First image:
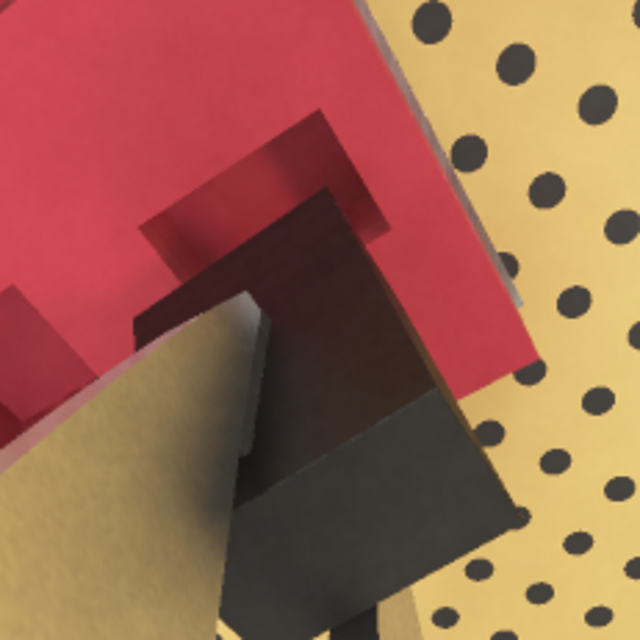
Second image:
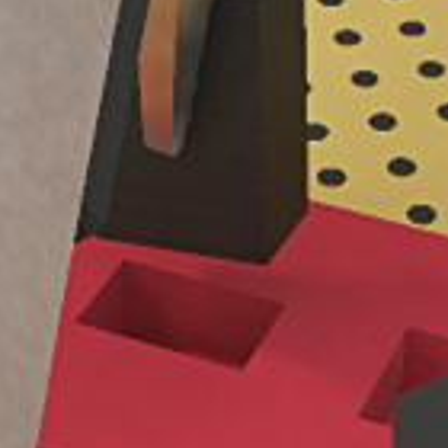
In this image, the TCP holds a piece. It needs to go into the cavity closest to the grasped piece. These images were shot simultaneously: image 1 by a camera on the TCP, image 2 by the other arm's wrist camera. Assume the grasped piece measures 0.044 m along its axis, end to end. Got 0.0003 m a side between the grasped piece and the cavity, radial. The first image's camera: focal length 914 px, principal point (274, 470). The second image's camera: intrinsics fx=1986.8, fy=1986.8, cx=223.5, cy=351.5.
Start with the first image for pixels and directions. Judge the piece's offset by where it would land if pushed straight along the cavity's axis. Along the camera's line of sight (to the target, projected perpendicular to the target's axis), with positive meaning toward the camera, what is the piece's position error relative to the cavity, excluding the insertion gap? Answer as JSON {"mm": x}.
{"mm": -4}
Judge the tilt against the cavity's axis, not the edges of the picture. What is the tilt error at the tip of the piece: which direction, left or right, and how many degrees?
Left, 8°
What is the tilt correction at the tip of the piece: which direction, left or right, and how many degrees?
Right, 8°
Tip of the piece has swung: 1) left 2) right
1
